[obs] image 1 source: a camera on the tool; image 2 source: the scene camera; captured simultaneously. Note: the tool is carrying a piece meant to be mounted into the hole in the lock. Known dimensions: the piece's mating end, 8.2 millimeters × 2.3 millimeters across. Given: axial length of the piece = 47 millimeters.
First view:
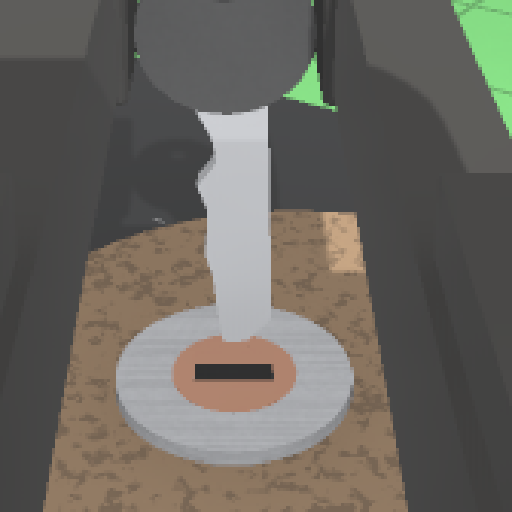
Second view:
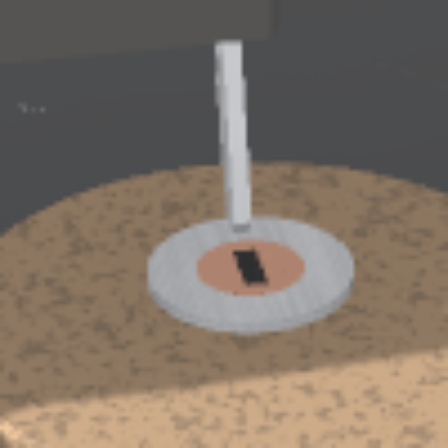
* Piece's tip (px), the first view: (234, 335)
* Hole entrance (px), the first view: (234, 372)
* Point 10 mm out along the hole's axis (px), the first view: (233, 297)
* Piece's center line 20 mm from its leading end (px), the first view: (230, 180)
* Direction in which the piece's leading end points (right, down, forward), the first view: [0.03, 0.92, 0.39]
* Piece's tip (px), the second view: (238, 228)
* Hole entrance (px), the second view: (250, 267)
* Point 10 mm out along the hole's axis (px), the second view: (249, 200)
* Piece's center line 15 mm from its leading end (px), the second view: (231, 125)
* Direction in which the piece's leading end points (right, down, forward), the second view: [0.09, 0.88, 0.46]
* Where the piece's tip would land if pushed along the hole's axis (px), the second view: (239, 269)
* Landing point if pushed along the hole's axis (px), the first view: (235, 380)
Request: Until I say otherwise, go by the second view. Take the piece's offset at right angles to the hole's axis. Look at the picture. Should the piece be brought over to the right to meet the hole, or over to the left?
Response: right
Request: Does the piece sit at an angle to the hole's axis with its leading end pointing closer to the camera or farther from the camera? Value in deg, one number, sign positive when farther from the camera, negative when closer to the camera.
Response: -0.8
